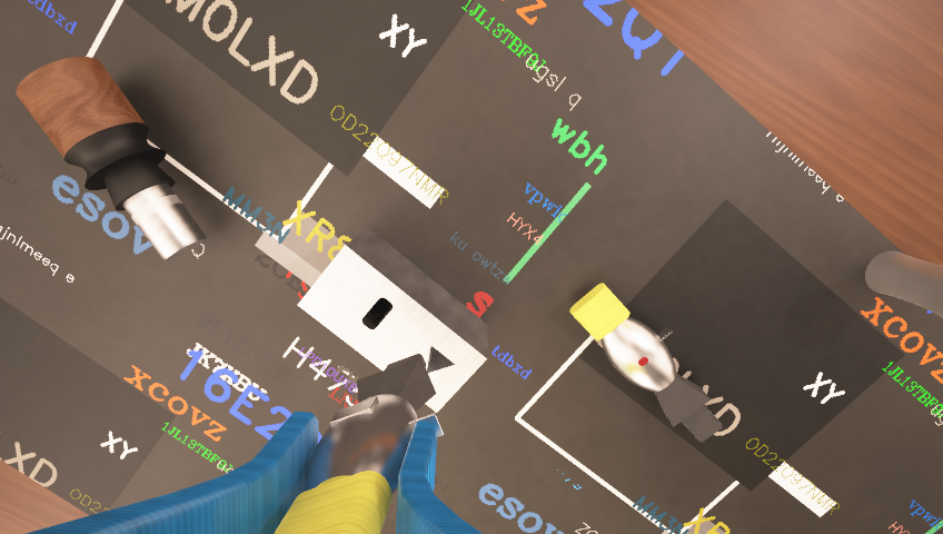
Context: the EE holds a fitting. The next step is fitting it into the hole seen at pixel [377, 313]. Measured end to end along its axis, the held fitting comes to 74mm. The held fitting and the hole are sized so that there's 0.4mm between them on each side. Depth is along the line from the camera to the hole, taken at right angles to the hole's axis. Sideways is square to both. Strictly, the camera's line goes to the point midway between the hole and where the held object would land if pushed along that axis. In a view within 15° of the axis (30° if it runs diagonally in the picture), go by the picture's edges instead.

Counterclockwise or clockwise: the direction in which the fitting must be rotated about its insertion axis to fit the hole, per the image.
counterclockwise
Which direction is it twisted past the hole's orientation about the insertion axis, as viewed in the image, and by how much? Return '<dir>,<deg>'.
clockwise,28
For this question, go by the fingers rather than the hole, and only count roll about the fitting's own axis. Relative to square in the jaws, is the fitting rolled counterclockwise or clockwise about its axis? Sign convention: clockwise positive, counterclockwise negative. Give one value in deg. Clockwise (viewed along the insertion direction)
-25
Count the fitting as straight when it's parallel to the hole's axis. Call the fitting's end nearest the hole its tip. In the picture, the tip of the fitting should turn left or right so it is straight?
left
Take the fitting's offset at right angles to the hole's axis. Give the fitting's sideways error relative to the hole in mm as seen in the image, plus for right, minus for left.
+15 mm
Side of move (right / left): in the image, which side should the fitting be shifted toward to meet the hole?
Left
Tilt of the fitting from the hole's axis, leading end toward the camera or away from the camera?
away
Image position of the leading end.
[406, 365]
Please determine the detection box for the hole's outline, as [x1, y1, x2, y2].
[362, 297, 392, 329]
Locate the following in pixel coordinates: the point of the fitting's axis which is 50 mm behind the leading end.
[358, 466]
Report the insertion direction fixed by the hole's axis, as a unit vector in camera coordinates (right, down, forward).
[0.04, -0.24, 0.97]
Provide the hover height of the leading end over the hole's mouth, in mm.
25 mm
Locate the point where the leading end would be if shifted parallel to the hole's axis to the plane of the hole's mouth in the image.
[419, 332]
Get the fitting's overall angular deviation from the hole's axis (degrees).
4 deg
